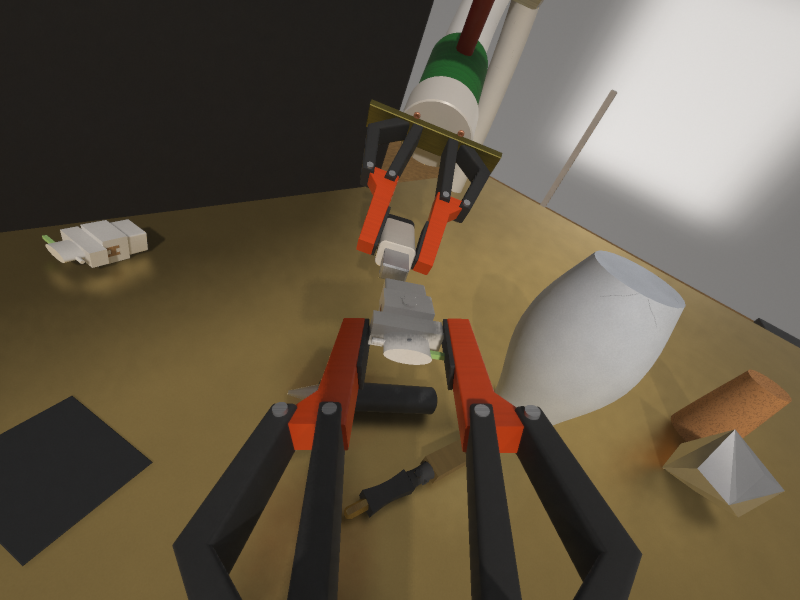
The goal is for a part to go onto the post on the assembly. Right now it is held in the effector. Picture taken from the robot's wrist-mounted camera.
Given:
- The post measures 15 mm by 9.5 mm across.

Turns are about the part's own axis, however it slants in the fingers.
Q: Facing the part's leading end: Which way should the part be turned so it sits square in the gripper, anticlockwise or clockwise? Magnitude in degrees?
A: Clockwise, 14°

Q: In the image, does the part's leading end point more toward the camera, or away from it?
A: Away

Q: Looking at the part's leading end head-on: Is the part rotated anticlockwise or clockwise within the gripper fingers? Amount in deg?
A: Anticlockwise, 14°

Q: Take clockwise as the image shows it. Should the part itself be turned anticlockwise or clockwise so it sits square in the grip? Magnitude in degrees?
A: Anticlockwise, 14°
